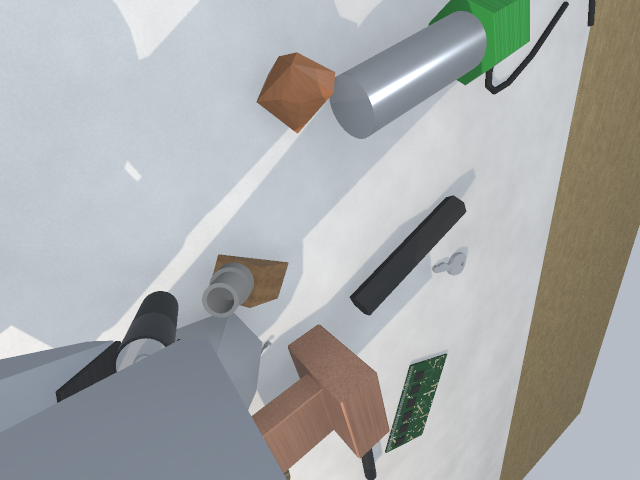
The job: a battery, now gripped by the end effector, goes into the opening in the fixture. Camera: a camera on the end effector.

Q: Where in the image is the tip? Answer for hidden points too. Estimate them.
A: (160, 307)
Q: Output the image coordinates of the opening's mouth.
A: (220, 300)
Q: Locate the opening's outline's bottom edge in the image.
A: (221, 313)
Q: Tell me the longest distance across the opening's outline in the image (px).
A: 28 px
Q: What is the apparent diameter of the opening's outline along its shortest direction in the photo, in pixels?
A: 26 px
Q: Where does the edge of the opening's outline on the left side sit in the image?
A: (206, 300)
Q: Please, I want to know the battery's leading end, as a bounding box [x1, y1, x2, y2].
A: [141, 291, 177, 324]
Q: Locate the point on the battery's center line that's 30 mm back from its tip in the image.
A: (150, 339)
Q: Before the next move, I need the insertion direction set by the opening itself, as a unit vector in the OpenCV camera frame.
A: [-0.02, -0.18, 0.98]
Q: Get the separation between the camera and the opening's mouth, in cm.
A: 16.2 cm
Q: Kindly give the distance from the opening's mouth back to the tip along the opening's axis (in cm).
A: 4.1 cm
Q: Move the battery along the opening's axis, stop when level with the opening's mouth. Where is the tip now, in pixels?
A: (200, 272)
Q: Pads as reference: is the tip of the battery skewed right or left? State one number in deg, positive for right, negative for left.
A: -19
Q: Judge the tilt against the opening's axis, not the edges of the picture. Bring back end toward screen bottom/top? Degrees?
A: Toward screen bottom, 6°
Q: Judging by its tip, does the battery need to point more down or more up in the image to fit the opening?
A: up
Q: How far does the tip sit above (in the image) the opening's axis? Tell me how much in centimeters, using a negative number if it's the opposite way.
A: +1.2
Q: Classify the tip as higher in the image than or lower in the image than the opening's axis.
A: Higher
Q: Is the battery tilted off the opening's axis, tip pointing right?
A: No
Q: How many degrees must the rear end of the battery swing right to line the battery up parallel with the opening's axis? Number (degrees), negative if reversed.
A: -19
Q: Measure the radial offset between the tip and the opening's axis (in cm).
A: 1.4 cm
